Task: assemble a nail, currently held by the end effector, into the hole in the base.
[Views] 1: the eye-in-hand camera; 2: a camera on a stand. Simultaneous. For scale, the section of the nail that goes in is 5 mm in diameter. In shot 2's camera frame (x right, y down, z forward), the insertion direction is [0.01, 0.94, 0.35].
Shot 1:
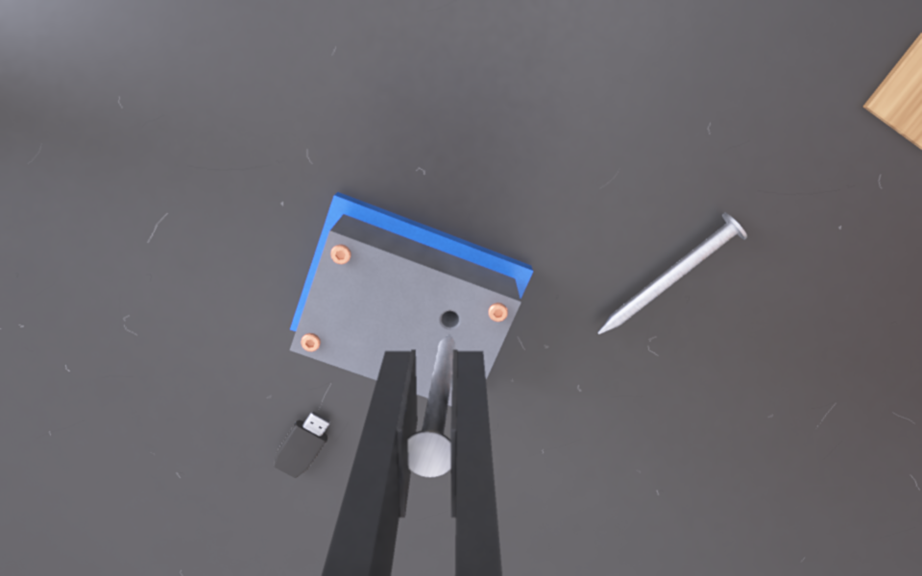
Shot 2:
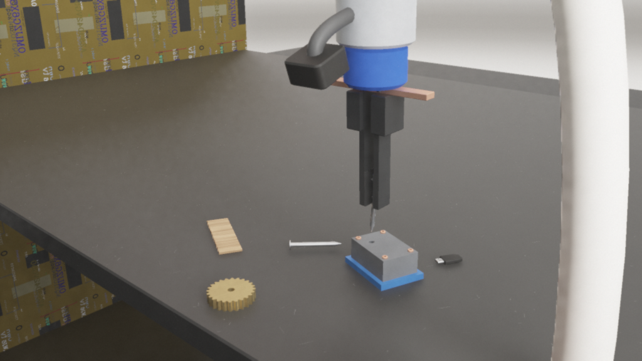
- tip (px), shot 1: (449, 334)
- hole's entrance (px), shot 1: (450, 319)
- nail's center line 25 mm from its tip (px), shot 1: (442, 376)
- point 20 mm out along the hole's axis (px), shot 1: (448, 346)
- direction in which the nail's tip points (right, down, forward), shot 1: [0.06, -0.36, 0.93]
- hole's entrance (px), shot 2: (371, 241)
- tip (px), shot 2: (371, 231)
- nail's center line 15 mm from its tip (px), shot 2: (372, 218)
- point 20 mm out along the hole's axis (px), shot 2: (371, 224)
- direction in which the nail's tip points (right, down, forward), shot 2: [-0.05, 0.93, 0.36]
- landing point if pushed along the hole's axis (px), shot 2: (371, 241)
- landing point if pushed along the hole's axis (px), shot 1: (450, 320)
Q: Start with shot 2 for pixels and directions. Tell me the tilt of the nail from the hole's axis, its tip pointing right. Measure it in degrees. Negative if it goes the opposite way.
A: -4
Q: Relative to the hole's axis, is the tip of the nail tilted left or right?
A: left
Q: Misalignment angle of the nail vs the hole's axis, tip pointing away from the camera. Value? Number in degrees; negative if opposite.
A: 0
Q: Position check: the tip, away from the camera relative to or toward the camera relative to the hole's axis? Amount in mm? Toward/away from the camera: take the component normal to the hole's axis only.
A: 0.1 mm away
